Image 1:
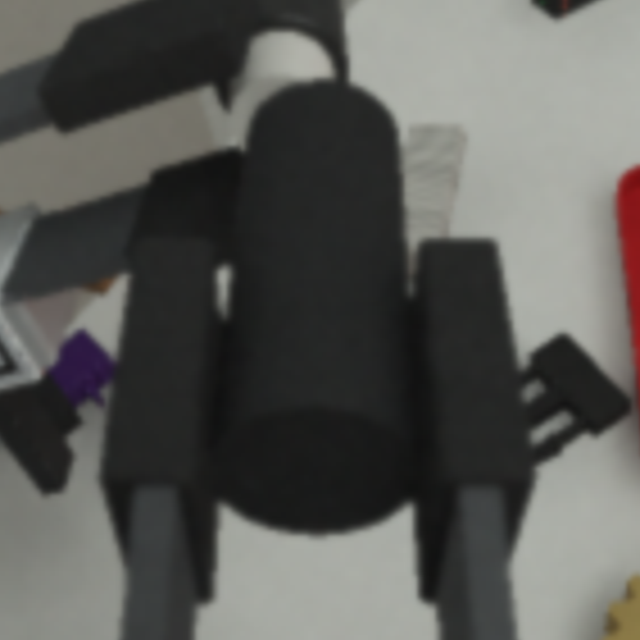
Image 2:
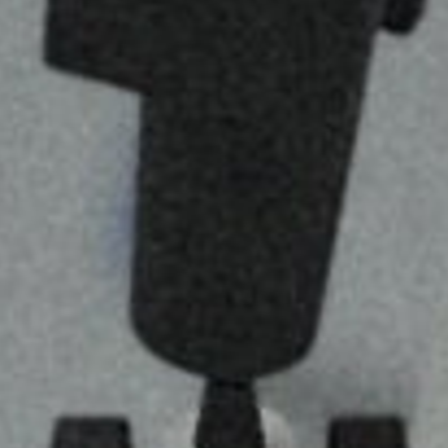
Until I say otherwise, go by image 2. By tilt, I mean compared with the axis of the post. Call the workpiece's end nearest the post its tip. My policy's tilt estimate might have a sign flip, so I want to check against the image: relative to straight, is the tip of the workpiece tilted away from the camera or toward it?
The tip is tilted away from the camera.

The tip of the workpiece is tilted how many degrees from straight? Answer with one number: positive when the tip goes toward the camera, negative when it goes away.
-4.2°

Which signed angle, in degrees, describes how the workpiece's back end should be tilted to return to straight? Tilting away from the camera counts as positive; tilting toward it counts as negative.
+4.2°

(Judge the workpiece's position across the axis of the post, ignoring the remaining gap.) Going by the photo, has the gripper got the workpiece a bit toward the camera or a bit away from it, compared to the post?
A bit away from the camera, 6.2 mm.

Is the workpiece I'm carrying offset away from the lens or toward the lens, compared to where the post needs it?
It's offset away from the lens.

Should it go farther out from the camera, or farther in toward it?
Farther in toward the camera, 6.2 mm.

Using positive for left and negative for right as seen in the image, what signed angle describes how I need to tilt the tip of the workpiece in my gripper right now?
-5.6°
